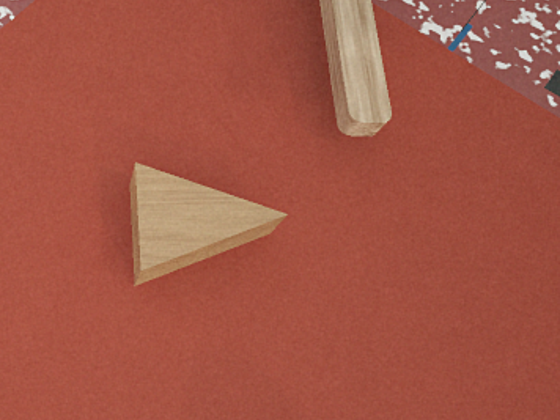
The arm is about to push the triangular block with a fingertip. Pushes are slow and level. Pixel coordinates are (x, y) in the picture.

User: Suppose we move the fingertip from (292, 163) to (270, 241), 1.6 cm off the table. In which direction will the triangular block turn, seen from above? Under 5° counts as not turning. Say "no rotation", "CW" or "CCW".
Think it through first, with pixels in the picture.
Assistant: In the picture, it goes mostly down.
The center of mass is at (182, 224).
The push's line passes right of the center of mass.
Pushing down, right of the center of mass, turns it clockwise.
Answer: CW
